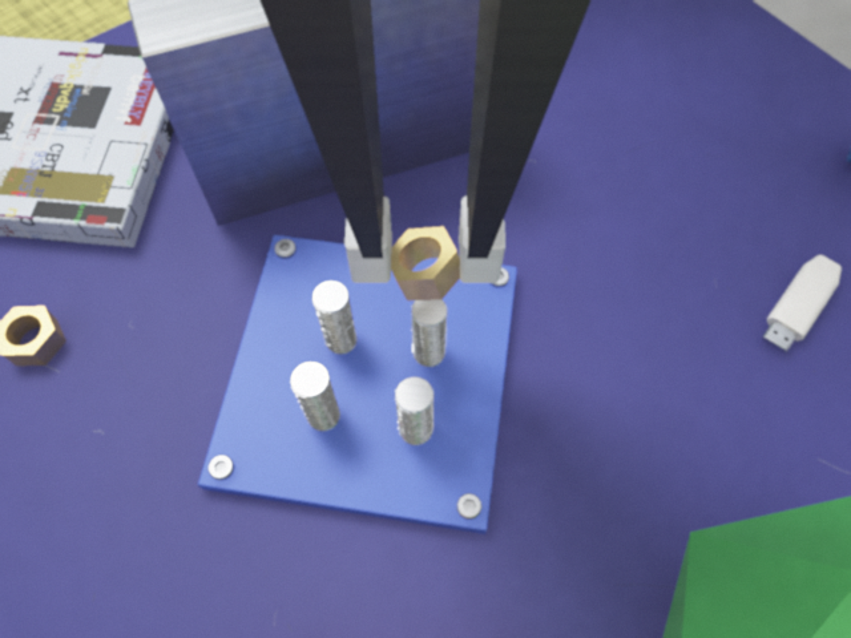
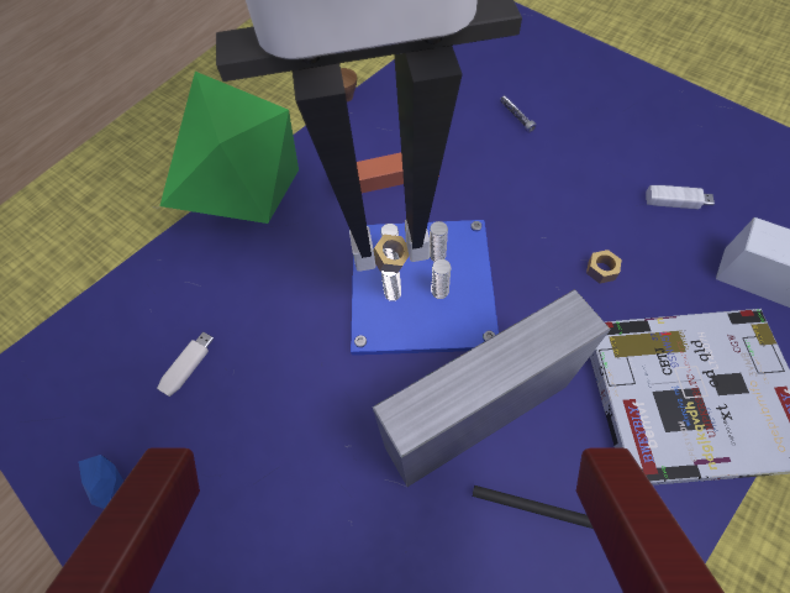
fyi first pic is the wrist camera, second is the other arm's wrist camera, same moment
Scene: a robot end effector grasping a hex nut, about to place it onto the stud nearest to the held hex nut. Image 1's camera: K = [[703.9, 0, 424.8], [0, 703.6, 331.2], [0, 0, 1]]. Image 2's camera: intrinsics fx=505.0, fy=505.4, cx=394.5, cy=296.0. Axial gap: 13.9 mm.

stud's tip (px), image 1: [429, 309]
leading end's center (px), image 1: [430, 274]
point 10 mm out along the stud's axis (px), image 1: [429, 290]
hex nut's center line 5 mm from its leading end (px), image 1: [424, 262]
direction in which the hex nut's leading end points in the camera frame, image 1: [0.29, 0.55, 0.78]
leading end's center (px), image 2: [388, 257]
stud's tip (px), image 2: [389, 268]
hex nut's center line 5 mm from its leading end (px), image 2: [391, 253]
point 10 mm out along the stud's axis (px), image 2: [388, 258]
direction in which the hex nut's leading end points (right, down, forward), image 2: [-0.27, 0.38, 0.89]
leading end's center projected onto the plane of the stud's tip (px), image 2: [390, 272]
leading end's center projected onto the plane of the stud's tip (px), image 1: [429, 302]

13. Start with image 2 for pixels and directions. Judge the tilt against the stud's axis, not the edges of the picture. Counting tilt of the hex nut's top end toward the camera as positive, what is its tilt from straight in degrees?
7°

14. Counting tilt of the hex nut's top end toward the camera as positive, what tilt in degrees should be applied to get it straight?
-7°

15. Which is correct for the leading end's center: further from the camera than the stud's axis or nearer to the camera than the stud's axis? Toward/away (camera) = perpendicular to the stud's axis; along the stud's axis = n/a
nearer

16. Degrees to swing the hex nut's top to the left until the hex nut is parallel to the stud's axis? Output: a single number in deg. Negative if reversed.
18

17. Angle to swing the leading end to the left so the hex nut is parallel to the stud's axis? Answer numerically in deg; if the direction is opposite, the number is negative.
-18

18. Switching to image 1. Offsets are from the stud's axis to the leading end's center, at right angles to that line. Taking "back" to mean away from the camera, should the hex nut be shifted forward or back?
forward

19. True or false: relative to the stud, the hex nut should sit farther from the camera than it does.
False
